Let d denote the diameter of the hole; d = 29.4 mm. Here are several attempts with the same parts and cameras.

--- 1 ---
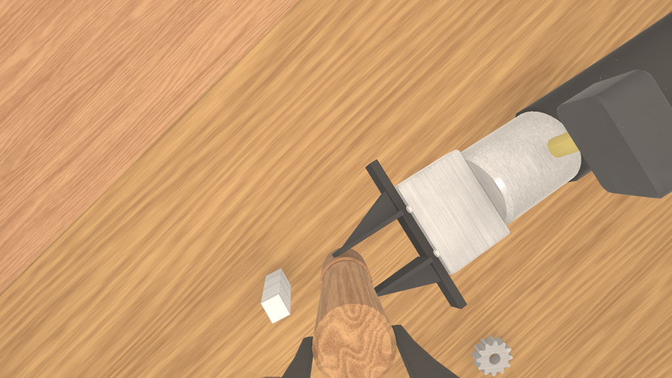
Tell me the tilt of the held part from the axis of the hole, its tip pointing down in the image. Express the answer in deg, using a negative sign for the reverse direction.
0
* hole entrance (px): (346, 283)
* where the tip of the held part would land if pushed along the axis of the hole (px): (346, 283)

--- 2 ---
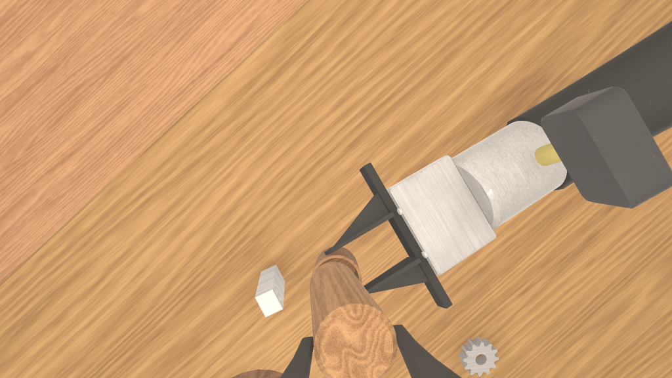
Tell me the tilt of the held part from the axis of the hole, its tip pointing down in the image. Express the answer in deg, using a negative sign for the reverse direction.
1
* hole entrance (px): (336, 280)
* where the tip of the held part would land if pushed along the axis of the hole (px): (333, 281)

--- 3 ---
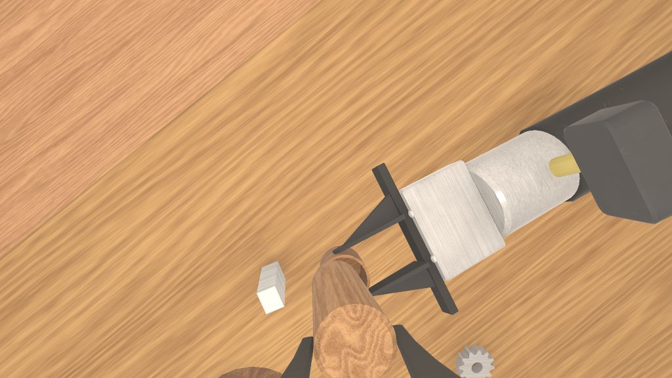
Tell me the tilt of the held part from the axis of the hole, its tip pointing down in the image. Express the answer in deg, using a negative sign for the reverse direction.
0
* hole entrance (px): (344, 280)
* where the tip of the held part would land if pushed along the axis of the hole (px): (335, 281)

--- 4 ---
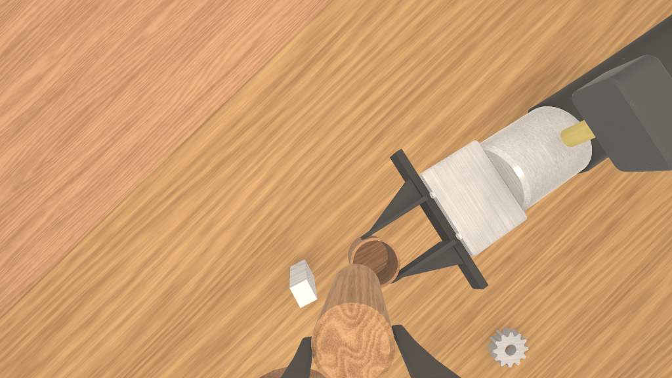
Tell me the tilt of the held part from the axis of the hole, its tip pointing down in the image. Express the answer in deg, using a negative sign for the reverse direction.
-1
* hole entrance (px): (375, 263)
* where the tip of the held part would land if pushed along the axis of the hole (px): (355, 283)

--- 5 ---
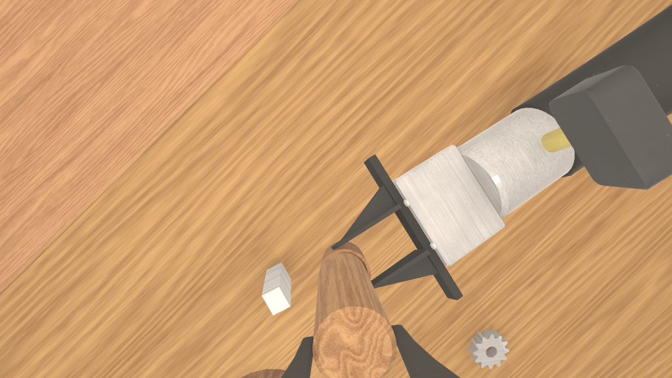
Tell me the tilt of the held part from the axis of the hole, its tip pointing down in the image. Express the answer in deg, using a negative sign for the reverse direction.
-3
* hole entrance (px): (344, 275)
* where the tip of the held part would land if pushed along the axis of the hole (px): (342, 273)

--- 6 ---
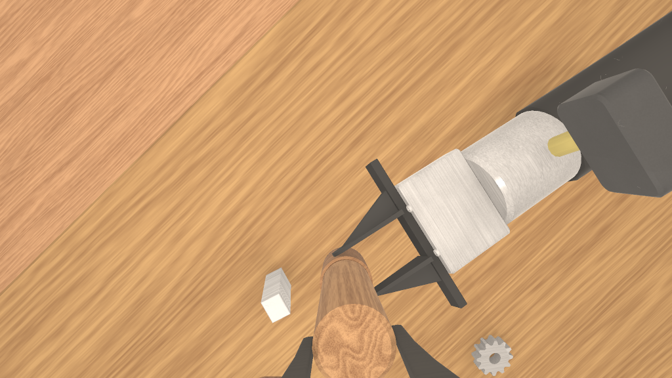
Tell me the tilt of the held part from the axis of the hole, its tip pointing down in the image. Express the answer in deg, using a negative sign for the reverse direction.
0
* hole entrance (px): (346, 283)
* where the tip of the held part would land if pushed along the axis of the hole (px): (346, 283)

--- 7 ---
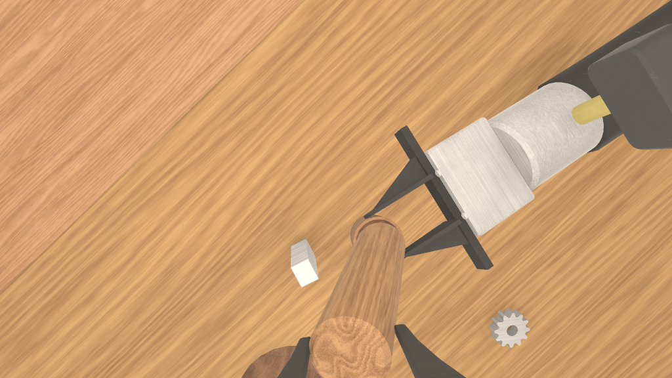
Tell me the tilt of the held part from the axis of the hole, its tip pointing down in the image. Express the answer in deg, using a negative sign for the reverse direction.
-15
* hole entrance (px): (378, 242)
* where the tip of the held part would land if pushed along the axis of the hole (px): (378, 242)

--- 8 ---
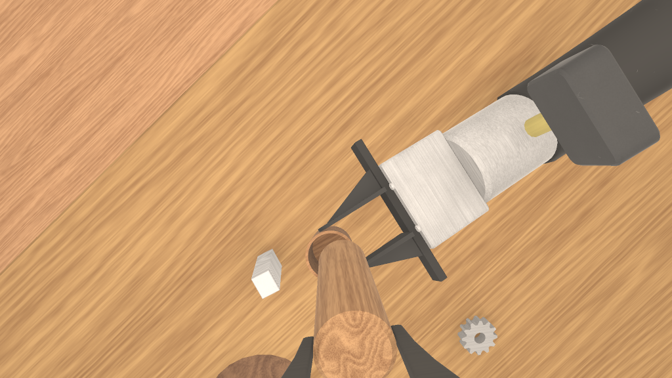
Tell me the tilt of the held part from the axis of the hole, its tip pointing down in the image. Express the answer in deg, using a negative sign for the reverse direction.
-8
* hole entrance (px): (330, 255)
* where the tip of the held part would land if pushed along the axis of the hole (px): (342, 259)
